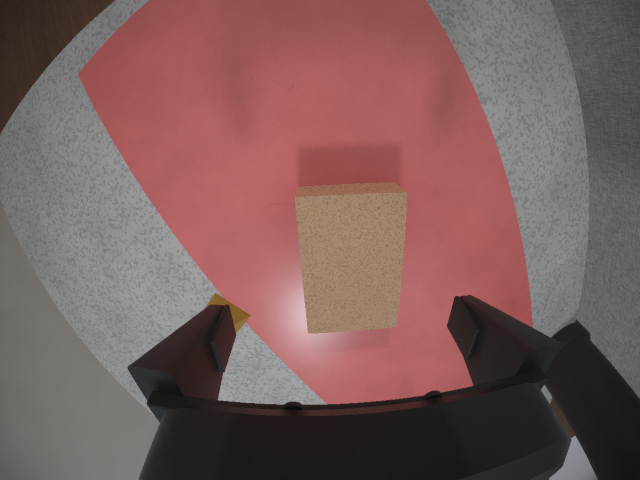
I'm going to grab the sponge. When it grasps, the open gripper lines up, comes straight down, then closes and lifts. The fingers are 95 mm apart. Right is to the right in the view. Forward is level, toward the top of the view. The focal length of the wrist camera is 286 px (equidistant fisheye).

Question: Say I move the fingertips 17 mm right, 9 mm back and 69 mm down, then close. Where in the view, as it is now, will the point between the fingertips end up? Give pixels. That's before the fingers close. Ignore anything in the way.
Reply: (360, 261)

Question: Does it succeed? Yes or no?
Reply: Yes

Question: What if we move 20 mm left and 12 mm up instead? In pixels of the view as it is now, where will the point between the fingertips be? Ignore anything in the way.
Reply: (295, 339)

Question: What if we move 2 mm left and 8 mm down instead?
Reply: (338, 307)

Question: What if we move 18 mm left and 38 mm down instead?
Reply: (305, 274)

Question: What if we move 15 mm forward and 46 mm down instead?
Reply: (338, 241)

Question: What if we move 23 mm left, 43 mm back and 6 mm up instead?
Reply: (293, 392)

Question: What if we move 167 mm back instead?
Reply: (332, 468)
